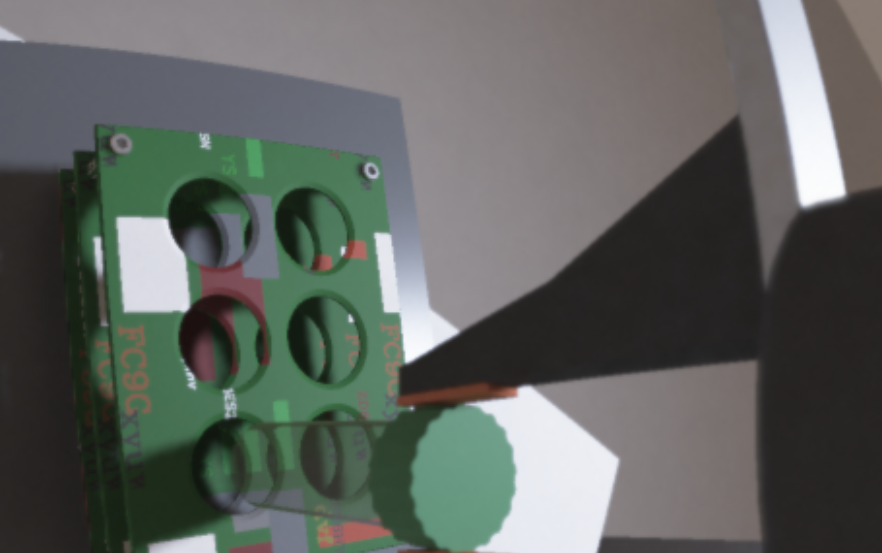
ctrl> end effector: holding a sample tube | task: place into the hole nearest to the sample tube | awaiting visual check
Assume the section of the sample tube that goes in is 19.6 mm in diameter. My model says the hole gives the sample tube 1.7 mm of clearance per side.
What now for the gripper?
Tilt the sample tube's tail end 4 degrees up in the image, pivoting on its tip. Move the sample tube 3.8 mm toward the camera. Then guide it straight in.
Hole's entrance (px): (237, 466)
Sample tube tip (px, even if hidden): (265, 465)
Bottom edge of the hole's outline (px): (241, 515)
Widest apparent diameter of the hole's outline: 98 px
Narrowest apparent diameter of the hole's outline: 86 px
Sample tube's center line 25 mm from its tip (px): (328, 469)
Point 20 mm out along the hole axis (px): (282, 462)
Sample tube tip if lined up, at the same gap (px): (251, 465)
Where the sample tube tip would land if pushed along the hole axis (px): (251, 466)
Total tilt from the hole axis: 4 degrees
